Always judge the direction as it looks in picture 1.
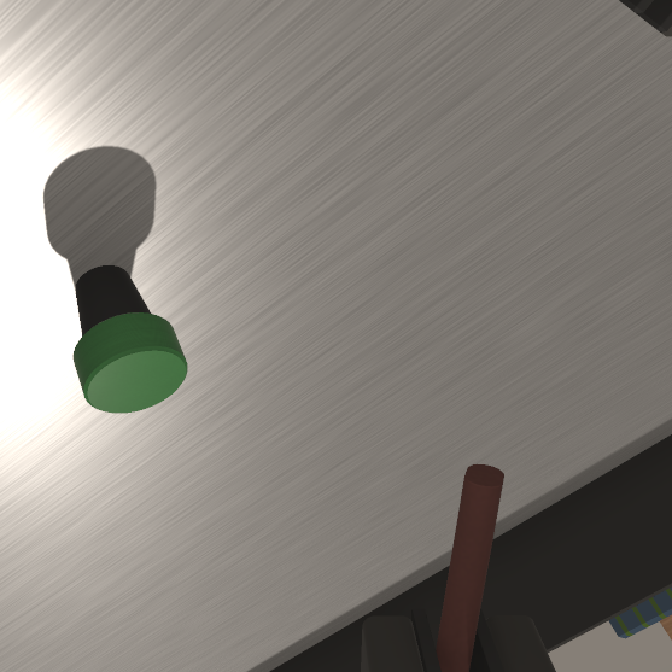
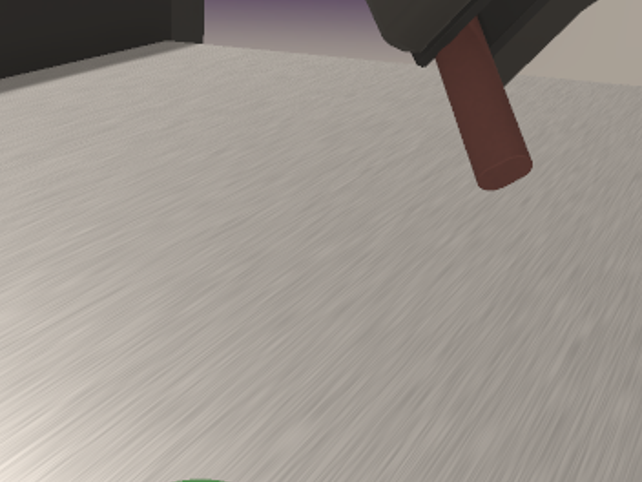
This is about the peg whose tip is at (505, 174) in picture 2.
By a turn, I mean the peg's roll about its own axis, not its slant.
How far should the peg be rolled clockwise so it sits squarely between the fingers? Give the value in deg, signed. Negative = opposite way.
-19.6
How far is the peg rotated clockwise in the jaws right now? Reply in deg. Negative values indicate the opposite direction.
+19.6
